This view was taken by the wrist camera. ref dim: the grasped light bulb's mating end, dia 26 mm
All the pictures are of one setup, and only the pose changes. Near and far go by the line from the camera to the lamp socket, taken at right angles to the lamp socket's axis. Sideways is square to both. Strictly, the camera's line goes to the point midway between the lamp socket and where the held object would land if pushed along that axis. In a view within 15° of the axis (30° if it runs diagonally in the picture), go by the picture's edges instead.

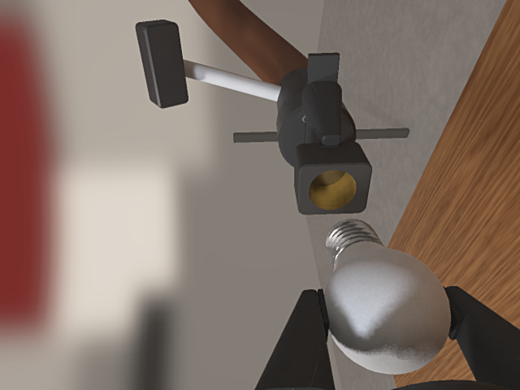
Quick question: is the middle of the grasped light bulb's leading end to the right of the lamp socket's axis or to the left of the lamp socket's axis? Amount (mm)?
right, 0.7 mm
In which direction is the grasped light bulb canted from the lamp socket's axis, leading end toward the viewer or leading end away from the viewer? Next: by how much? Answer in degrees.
away, 13°
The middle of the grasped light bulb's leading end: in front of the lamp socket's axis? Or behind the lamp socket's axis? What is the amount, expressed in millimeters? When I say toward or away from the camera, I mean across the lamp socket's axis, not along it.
behind, 11.0 mm
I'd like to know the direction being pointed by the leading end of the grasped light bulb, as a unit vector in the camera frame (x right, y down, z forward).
[0.01, -0.34, 0.94]

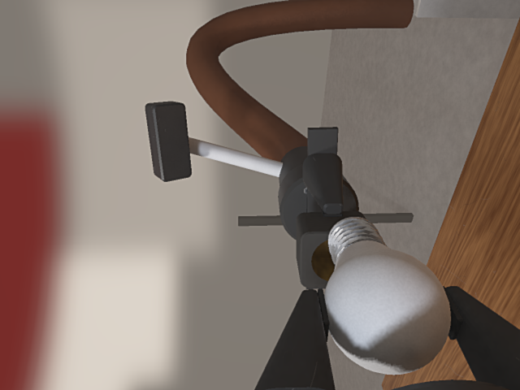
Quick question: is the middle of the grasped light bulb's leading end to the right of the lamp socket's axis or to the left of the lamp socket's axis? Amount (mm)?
right, 12.2 mm
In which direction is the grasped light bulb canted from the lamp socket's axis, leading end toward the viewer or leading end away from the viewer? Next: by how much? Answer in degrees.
toward, 1°
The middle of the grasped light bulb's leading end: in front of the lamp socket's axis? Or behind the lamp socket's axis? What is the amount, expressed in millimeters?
in front, 11.6 mm
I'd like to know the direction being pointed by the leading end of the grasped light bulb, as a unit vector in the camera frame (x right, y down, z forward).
[0.02, -0.37, 0.93]

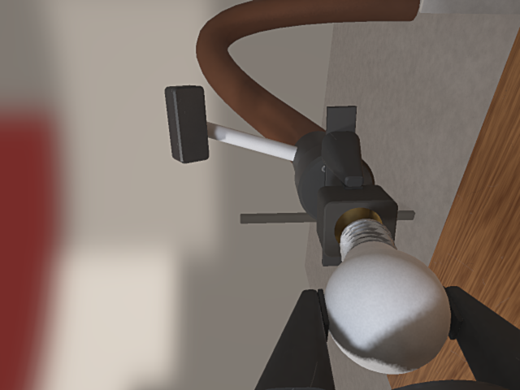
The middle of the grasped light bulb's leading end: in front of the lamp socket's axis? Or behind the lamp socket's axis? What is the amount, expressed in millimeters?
in front, 2.8 mm
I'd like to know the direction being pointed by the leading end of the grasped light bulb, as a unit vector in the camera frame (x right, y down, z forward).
[0.14, -0.34, 0.93]

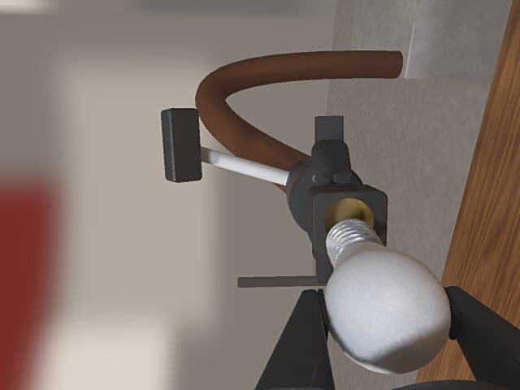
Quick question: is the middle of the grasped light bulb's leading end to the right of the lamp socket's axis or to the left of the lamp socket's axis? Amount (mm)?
left, 2.3 mm
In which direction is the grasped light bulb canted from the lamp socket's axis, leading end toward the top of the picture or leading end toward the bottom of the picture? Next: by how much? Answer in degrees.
up, 11°
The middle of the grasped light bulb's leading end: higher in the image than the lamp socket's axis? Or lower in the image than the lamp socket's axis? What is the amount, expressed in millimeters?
lower, 6.1 mm
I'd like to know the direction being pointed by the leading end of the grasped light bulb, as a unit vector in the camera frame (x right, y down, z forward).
[0.01, -0.34, 0.94]

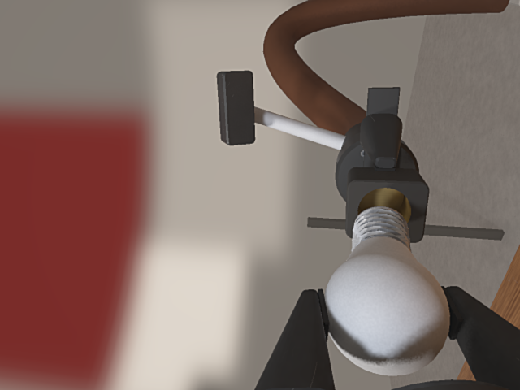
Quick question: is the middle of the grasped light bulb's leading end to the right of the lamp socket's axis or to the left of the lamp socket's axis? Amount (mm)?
left, 3.6 mm
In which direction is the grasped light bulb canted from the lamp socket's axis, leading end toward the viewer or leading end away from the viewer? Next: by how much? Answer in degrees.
toward, 10°
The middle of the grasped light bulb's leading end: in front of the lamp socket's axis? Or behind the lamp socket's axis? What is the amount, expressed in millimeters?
behind, 1.6 mm
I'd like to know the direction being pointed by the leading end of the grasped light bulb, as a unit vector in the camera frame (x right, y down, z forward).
[0.25, -0.50, 0.83]

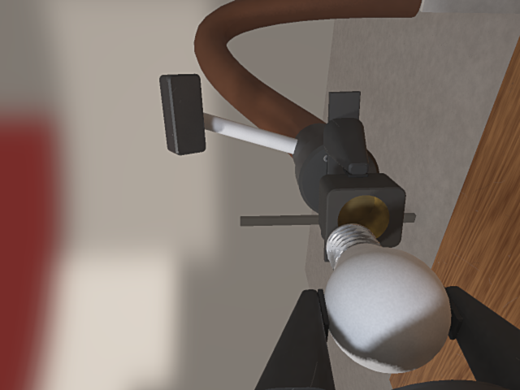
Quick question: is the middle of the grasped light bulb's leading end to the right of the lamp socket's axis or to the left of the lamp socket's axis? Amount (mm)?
left, 12.4 mm
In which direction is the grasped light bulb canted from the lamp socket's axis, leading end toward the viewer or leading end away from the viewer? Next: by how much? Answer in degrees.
away, 3°
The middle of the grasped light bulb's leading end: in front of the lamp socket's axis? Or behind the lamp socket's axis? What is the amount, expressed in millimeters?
behind, 5.9 mm
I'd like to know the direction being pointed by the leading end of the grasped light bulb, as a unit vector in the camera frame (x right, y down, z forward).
[0.01, -0.29, 0.96]

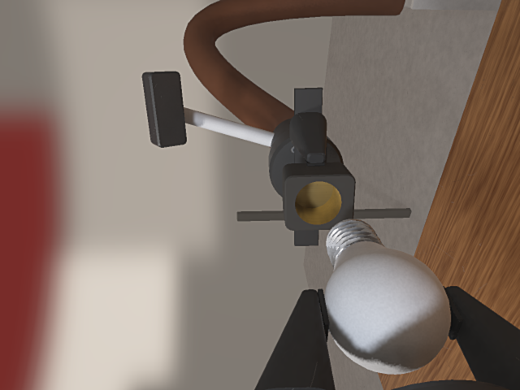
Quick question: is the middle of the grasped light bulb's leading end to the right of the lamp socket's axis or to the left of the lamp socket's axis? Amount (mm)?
right, 7.5 mm
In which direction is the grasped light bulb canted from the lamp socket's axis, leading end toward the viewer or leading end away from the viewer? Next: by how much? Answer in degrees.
0°
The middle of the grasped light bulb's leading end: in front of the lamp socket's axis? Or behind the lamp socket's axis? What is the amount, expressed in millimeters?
behind, 13.4 mm
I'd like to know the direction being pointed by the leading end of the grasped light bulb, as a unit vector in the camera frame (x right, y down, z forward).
[0.01, -0.34, 0.94]

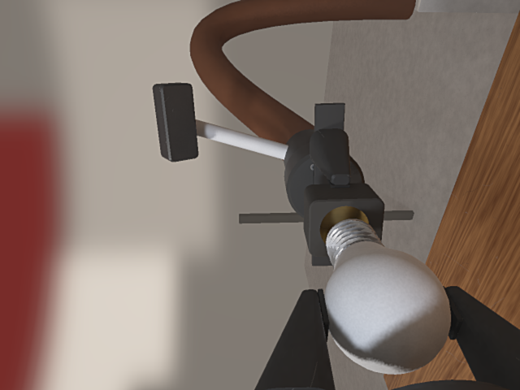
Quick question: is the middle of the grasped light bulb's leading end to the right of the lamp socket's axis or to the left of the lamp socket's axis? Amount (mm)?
0.0 mm
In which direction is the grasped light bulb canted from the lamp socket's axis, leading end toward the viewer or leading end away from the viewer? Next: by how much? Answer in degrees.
0°
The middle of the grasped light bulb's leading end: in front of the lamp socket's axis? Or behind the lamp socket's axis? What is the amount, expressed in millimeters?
0.0 mm
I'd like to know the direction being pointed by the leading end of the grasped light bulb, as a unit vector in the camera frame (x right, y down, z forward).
[0.01, -0.34, 0.94]
